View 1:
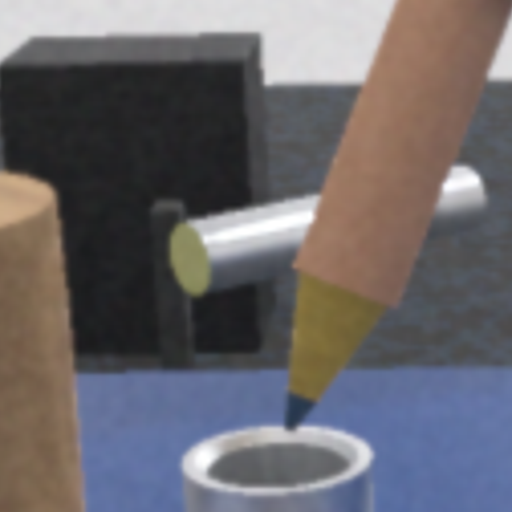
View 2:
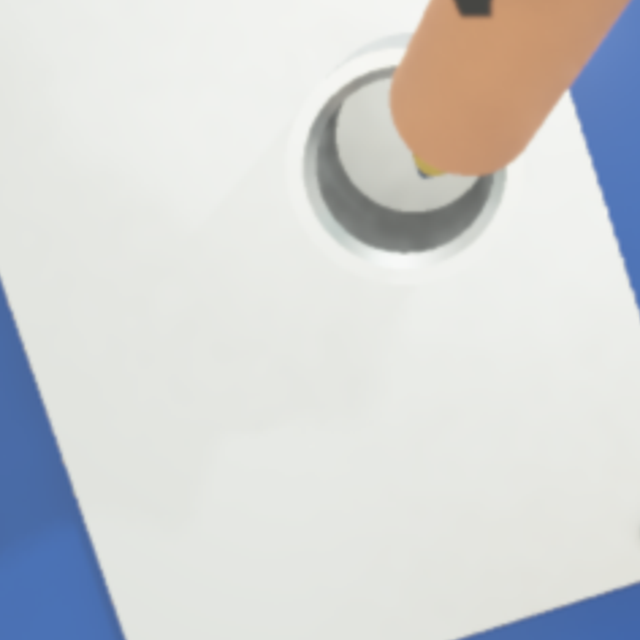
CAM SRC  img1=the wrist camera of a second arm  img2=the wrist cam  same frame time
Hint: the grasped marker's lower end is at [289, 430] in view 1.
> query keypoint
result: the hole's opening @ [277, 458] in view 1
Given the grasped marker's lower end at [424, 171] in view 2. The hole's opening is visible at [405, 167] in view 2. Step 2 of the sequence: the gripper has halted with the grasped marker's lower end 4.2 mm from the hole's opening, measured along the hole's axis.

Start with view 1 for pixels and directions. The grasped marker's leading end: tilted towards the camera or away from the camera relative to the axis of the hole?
towards
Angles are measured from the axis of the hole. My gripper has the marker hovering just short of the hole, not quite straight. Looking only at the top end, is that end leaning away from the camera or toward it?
Away from the camera.
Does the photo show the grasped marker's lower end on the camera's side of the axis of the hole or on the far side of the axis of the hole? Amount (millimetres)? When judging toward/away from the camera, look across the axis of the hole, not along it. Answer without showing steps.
camera's side, 1 mm
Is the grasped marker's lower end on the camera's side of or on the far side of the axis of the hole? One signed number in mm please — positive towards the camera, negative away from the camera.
1
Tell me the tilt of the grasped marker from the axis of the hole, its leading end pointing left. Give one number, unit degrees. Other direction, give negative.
24
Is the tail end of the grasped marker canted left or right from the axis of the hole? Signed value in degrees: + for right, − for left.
24
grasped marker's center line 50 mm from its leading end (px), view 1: [432, 63]
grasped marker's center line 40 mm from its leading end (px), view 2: [514, 18]
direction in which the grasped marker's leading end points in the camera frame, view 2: [-0.23, 0.34, 0.91]
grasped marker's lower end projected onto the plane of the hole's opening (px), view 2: [425, 167]
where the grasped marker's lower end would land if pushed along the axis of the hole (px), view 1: [290, 460]
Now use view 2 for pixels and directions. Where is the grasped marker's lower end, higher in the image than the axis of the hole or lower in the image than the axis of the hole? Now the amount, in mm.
0 mm
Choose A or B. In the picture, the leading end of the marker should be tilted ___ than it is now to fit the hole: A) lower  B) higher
B
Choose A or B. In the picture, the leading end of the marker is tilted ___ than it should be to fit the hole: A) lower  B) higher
A
